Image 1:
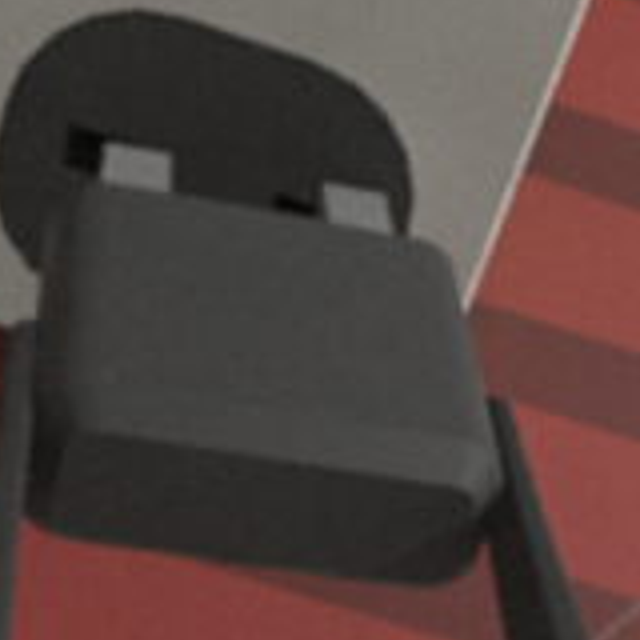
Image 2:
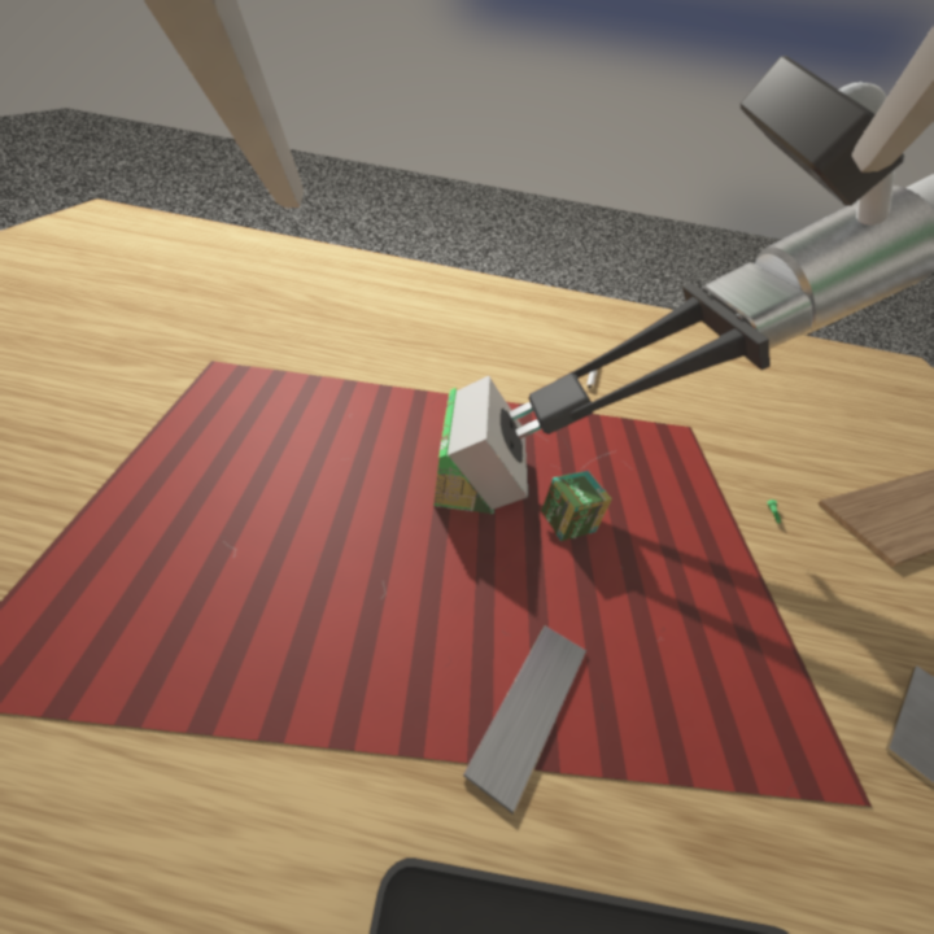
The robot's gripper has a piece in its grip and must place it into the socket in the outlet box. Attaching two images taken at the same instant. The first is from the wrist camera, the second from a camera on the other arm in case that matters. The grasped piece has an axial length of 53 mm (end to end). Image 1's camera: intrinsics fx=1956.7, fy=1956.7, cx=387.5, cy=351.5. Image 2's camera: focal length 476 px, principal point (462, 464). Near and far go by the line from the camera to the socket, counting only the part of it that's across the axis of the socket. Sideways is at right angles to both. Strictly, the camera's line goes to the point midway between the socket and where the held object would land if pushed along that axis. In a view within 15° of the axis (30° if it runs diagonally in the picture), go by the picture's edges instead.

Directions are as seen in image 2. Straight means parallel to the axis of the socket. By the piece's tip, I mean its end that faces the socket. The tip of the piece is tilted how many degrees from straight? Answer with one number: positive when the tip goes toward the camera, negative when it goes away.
+11°

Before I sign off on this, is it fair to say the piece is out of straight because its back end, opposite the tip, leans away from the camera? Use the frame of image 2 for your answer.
Yes

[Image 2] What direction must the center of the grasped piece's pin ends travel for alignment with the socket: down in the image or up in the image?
Down

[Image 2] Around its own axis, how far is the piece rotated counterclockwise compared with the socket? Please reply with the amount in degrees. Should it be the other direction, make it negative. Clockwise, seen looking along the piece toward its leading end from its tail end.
4

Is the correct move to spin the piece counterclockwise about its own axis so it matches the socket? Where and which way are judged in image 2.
No

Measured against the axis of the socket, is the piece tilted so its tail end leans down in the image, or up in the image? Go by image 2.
Up

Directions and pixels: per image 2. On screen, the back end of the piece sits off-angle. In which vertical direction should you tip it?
Down
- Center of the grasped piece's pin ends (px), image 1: (243, 184)
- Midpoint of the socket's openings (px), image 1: (201, 192)
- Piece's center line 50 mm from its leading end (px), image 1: (263, 487)
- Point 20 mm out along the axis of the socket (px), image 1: (168, 271)
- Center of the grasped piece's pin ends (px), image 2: (514, 425)
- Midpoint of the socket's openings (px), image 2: (511, 435)
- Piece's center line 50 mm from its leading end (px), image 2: (580, 393)
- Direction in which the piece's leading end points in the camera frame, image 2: [-0.88, 0.42, 0.21]
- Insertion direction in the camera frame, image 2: [-0.85, 0.34, 0.39]
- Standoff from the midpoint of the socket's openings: 4.0 mm
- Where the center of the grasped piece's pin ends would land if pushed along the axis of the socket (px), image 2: (509, 427)
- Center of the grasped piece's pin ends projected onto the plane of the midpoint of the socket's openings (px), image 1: (248, 169)
